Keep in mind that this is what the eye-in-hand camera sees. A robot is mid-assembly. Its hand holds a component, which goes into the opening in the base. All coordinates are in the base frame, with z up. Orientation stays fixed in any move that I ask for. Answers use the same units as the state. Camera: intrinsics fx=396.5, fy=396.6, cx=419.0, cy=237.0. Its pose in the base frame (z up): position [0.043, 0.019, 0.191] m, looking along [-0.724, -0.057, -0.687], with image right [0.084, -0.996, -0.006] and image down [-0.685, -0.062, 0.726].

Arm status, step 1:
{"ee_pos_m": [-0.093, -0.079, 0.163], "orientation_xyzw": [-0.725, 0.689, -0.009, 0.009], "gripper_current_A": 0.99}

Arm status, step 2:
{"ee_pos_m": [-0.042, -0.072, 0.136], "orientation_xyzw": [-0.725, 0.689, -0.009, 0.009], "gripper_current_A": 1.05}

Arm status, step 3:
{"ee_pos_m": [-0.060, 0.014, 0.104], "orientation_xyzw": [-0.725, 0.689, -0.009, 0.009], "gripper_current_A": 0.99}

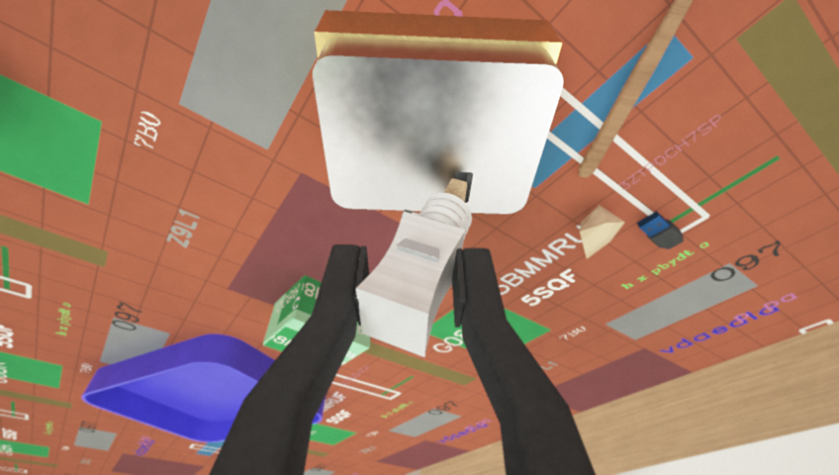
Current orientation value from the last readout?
[-0.725, 0.689, -0.009, 0.009]

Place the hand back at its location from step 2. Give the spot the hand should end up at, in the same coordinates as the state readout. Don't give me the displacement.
[-0.042, -0.072, 0.136]

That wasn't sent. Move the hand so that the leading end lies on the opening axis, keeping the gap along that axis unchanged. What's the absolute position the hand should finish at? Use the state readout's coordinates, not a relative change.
[-0.060, 0.012, 0.104]

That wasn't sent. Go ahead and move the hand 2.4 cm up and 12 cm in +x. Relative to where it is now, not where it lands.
[0.120, 0.000, 0.024]
